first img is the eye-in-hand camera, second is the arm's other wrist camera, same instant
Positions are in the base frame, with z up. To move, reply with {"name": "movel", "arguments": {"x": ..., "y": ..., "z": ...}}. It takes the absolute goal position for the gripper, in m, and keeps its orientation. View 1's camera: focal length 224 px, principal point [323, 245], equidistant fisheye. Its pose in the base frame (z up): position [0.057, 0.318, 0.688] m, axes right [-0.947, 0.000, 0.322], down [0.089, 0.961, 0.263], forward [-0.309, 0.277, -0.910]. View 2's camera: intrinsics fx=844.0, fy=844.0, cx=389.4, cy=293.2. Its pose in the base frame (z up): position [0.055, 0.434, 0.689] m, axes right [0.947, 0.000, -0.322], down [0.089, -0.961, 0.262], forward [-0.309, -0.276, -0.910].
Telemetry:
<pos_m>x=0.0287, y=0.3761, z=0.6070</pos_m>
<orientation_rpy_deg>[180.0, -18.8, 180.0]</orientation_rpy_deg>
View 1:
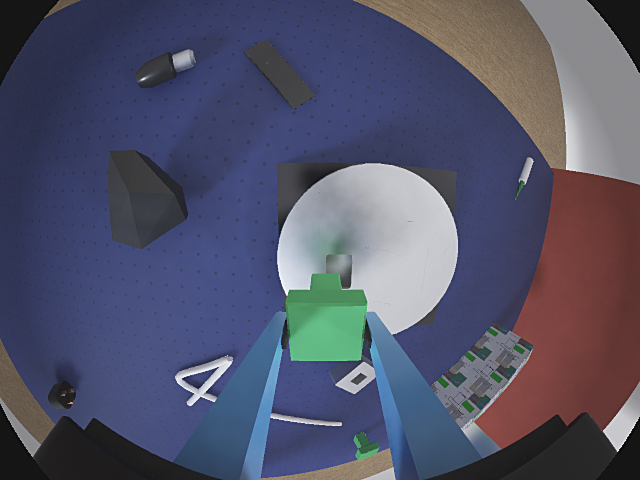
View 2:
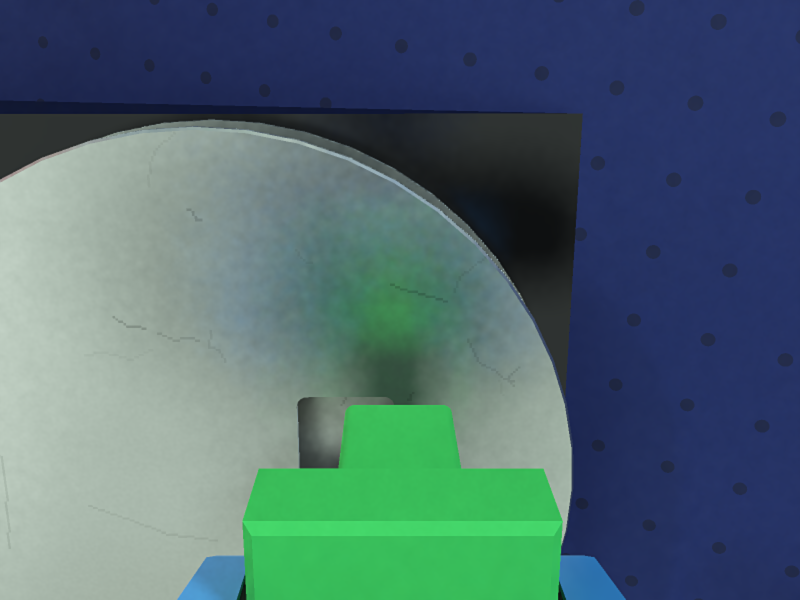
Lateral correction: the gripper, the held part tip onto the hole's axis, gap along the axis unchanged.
{"name": "movel", "arguments": {"x": 0.0211, "y": 0.3707, "z": 0.6097}}
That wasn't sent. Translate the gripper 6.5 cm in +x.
{"name": "movel", "arguments": {"x": 0.0937, "y": 0.3761, "z": 0.6070}}
